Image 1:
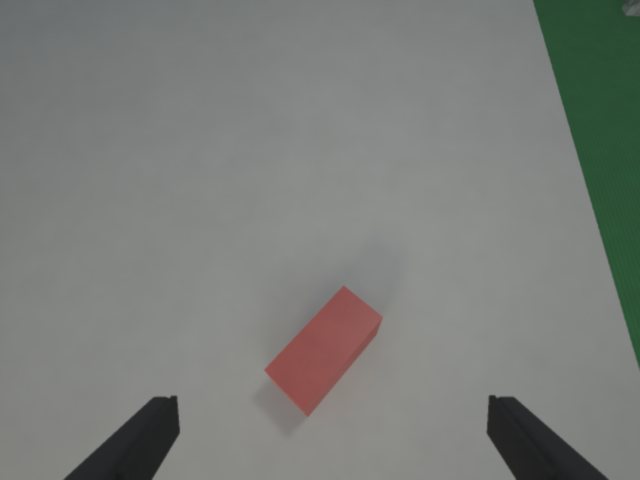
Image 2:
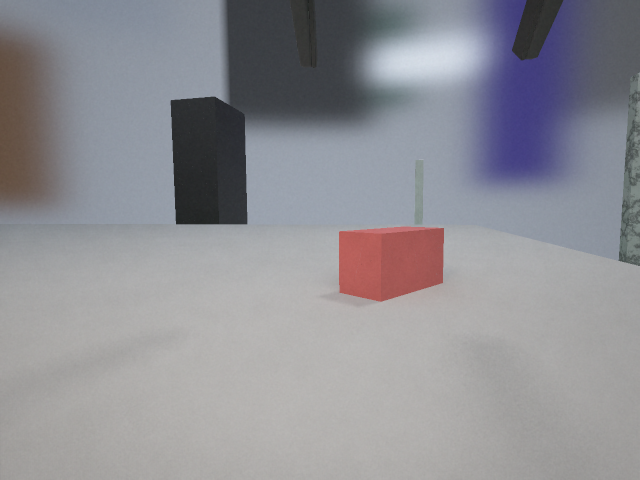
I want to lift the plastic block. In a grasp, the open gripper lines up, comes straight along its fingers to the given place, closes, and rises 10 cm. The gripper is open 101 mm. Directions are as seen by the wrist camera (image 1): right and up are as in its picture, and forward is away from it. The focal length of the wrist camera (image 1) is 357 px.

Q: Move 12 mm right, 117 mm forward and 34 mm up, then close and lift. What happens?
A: The fingers miss it, and close on air.

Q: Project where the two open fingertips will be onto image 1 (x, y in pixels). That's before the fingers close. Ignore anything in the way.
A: (267, 276) and (421, 275)

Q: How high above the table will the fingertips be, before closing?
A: 47 mm
